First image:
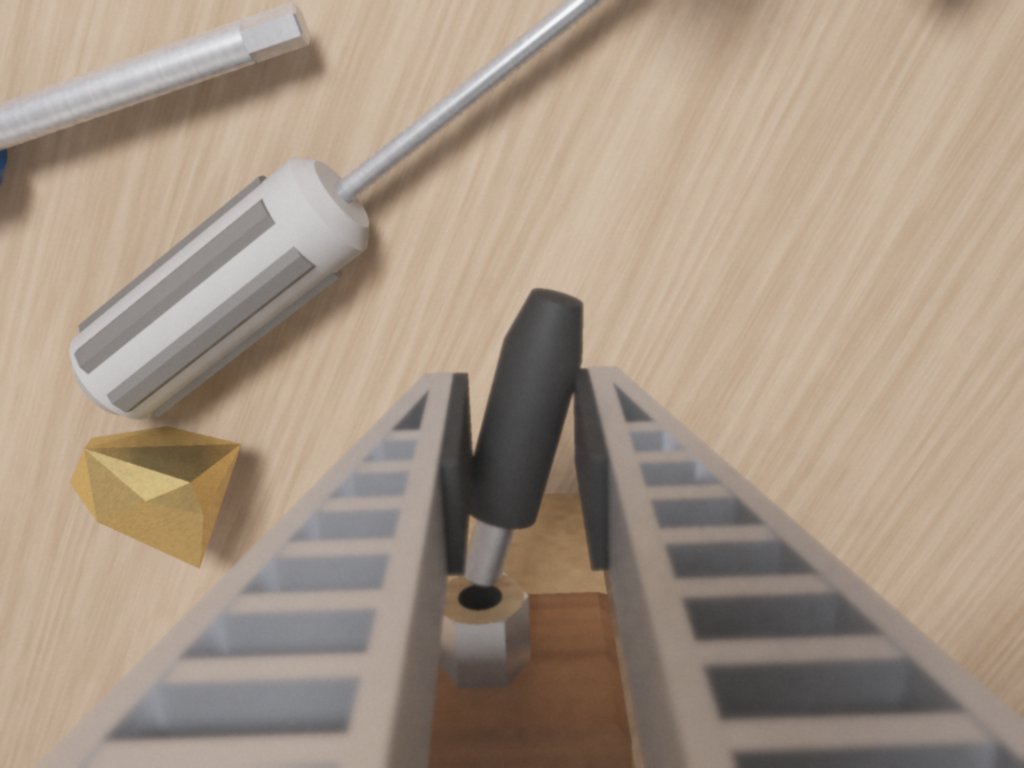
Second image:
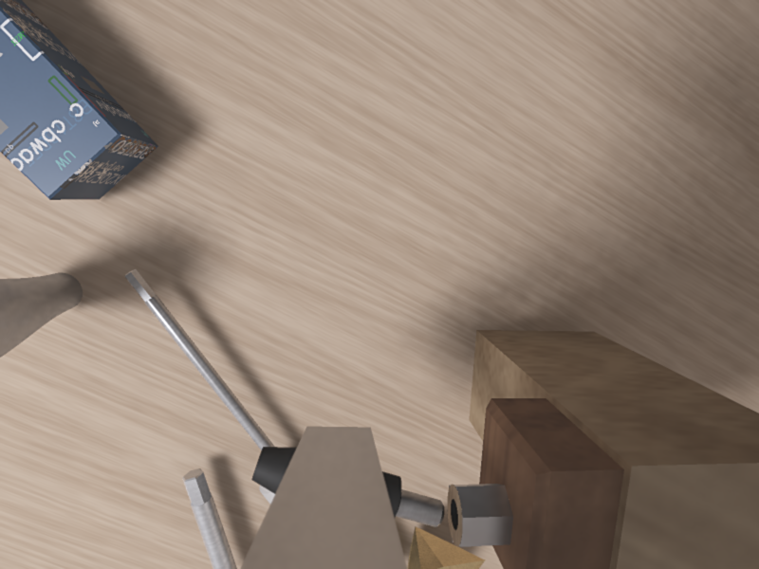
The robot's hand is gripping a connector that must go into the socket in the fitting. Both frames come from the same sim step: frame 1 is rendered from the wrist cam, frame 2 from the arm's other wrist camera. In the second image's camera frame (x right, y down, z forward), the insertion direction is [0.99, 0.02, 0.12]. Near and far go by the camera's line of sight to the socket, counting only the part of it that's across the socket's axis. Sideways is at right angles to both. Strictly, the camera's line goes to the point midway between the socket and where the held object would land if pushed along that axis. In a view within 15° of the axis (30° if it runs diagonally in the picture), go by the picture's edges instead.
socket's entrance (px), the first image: [480, 597]
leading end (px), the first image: [479, 579]
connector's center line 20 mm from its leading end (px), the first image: [515, 449]
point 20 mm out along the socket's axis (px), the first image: [472, 469]
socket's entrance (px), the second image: [454, 514]
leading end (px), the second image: [441, 514]
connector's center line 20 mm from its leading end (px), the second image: [353, 490]
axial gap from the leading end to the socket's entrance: 3.0 mm
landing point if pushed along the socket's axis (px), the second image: [454, 513]
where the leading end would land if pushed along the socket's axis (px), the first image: [480, 597]

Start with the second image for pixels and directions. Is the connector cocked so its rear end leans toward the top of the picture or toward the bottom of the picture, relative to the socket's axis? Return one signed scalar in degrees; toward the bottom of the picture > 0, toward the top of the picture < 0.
-15.3

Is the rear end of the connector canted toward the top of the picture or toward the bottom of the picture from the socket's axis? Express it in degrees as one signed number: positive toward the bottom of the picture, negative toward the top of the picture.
-15.3

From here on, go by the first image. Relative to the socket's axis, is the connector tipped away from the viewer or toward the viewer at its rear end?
away

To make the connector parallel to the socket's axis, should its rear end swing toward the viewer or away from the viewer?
toward
